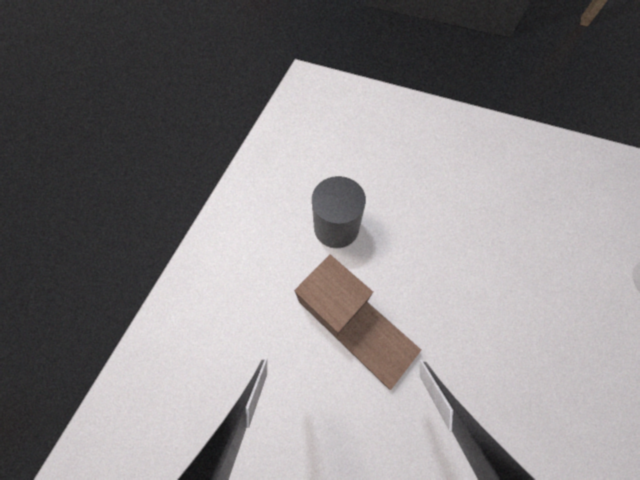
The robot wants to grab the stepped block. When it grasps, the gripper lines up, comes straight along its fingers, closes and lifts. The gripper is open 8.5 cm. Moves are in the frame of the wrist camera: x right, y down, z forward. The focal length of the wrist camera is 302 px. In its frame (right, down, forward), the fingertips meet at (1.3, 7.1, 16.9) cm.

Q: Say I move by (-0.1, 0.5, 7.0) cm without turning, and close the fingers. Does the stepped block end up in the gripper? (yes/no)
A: no

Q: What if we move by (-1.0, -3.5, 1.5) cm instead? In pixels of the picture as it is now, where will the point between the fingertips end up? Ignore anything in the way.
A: (325, 300)

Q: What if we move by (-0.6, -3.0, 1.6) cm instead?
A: (330, 307)
